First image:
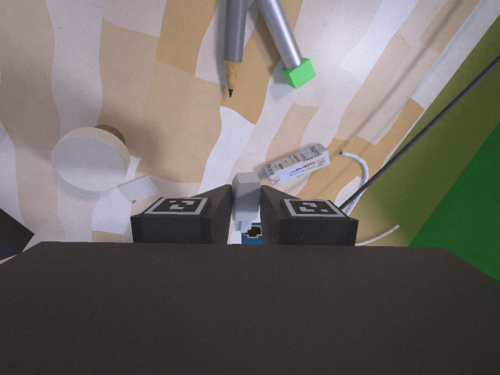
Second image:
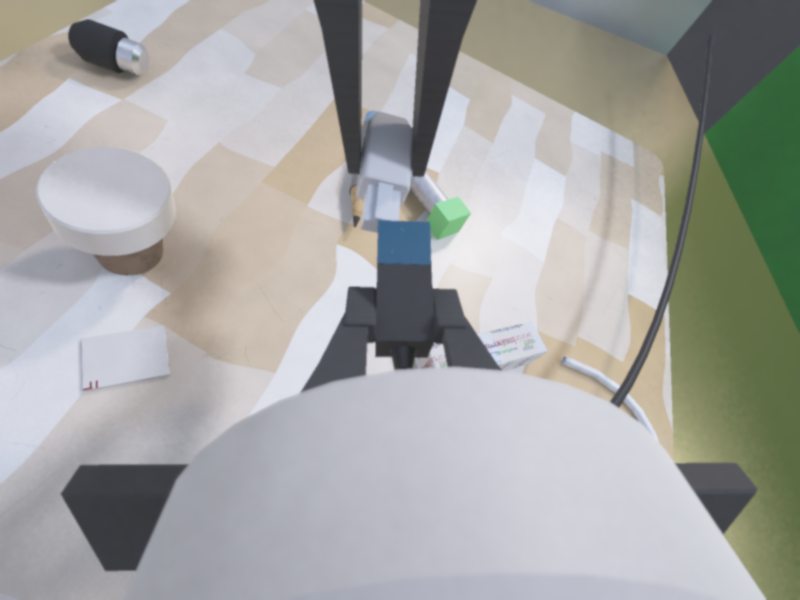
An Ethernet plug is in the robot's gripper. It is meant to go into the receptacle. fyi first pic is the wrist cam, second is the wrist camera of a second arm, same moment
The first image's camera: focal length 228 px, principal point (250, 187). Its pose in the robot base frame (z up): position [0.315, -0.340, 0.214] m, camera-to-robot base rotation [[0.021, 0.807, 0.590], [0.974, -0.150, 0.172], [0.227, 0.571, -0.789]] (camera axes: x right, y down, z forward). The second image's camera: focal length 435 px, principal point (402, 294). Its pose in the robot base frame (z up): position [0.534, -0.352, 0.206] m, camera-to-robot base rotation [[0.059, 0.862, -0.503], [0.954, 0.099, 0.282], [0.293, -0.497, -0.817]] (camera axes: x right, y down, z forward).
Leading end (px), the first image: (242, 227)
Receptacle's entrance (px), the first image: (252, 230)
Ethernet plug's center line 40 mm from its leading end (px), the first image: (246, 187)
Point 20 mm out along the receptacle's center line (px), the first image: (253, 212)
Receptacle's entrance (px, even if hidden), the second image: (402, 233)
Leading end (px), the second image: (379, 228)
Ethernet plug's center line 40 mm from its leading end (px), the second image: (387, 140)
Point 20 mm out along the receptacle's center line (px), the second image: (401, 186)
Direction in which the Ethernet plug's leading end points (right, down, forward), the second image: [-0.06, 0.90, -0.43]
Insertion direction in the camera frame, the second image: [0.01, 0.90, -0.43]
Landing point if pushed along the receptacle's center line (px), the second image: (378, 234)
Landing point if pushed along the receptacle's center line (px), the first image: (242, 229)
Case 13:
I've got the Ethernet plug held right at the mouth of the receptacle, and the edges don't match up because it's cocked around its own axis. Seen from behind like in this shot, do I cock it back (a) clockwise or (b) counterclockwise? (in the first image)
a
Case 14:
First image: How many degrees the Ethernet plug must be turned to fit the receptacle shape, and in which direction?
12° clockwise
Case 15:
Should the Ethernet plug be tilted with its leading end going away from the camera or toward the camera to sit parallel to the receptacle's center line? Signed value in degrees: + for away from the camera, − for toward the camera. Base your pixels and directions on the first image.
0
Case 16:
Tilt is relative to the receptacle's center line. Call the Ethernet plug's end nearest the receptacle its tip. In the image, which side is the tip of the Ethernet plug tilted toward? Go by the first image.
Left
